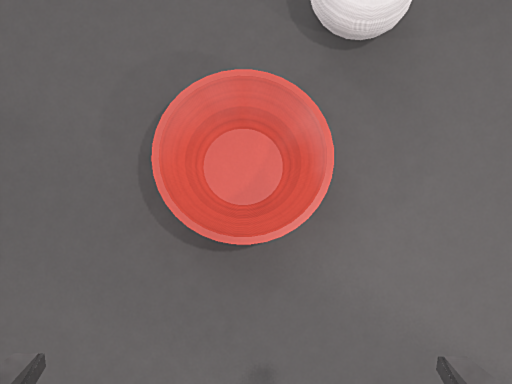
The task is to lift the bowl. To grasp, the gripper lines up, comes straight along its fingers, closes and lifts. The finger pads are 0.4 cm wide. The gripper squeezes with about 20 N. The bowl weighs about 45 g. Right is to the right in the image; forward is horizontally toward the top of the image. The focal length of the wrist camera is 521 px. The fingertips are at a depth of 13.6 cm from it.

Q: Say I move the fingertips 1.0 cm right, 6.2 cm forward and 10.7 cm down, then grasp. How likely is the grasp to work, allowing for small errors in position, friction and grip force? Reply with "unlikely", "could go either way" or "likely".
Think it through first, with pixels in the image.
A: Open fingertips: [159, 205] and [368, 208]
Their height above the table: 2.5 cm
Way in: clear.
The fingers overlap it by 0.4 cm from their tips.
They meet a corner or a slope.
That's too steep for friction to hold.
Answer: unlikely
